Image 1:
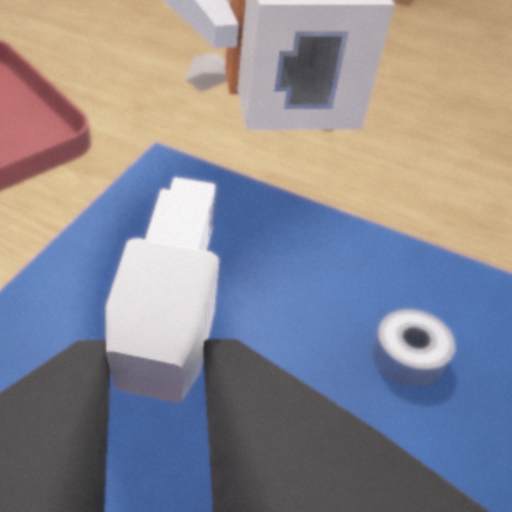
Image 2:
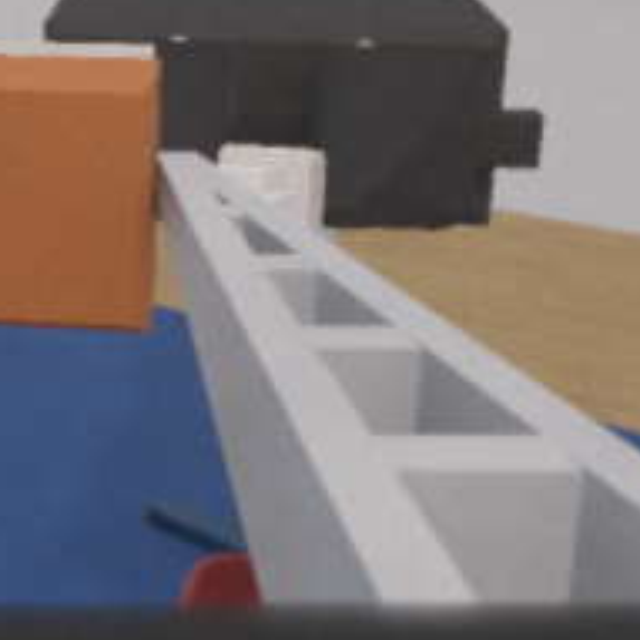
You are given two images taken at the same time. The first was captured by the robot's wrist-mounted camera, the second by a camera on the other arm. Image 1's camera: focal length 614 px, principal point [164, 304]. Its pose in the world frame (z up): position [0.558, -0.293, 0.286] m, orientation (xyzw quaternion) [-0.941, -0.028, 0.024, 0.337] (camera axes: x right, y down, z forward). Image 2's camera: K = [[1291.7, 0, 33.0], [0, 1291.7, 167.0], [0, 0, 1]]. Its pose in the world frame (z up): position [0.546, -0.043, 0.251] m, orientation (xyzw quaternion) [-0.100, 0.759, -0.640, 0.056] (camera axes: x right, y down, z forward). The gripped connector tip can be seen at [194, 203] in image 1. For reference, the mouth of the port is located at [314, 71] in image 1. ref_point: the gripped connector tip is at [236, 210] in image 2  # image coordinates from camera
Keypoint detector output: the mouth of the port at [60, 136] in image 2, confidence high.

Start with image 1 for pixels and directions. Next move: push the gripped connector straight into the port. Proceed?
No. Swing the gripped connector's back end 18° right and 9° towards the camera, pivoting on its tip. Move the gripped connector 24.7 mm right and 7.0 mm towards the camera. Then guide it straight in.
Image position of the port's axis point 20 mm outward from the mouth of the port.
[339, 130]
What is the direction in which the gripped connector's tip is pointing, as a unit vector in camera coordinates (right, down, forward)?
[0.23, -0.84, 0.49]
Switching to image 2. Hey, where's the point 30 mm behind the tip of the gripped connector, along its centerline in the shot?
[281, 205]
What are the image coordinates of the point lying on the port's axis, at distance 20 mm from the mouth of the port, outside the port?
[78, 101]
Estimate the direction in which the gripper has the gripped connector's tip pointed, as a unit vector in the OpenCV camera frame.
[-0.38, 0.00, -0.93]
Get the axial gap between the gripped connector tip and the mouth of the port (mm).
19.1 mm
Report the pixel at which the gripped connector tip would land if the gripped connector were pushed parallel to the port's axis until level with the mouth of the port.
[238, 256]
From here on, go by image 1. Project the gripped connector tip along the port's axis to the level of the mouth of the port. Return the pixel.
[189, 143]
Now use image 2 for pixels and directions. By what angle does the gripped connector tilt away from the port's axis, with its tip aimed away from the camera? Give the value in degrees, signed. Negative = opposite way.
-12
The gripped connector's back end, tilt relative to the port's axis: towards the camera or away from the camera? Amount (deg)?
Away, 12°
